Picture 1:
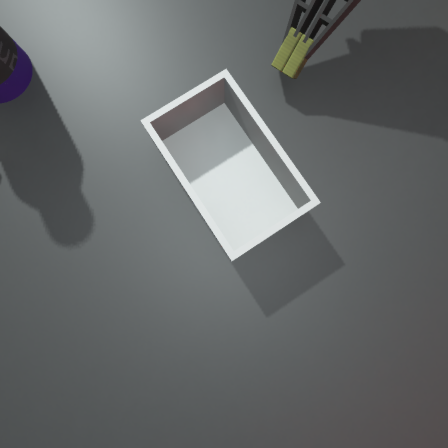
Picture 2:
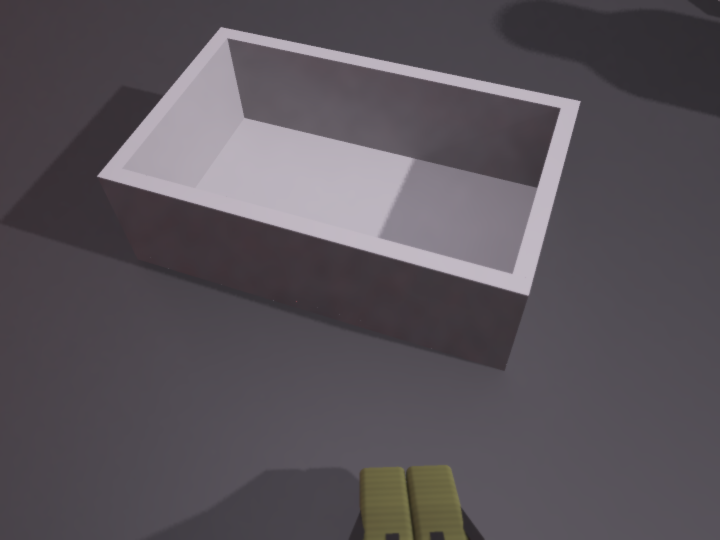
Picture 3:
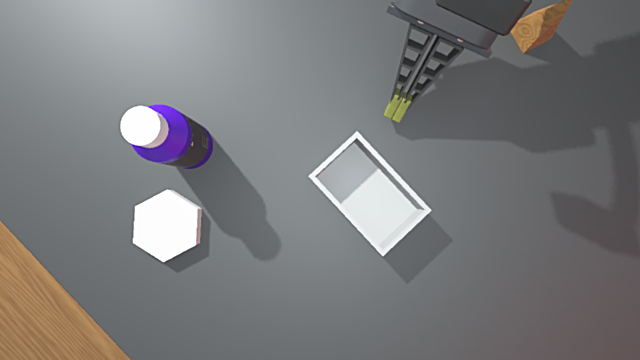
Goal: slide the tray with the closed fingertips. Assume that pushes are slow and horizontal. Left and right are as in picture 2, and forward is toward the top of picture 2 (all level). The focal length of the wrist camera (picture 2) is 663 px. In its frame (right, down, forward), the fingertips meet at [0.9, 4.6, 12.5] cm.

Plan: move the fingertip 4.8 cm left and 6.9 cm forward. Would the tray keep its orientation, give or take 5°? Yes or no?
No

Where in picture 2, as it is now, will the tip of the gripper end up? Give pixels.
[204, 234]

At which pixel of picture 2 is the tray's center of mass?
[350, 193]

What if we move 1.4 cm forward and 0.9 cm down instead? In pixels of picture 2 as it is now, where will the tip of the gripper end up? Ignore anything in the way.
[402, 456]

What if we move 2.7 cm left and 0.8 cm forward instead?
[265, 469]
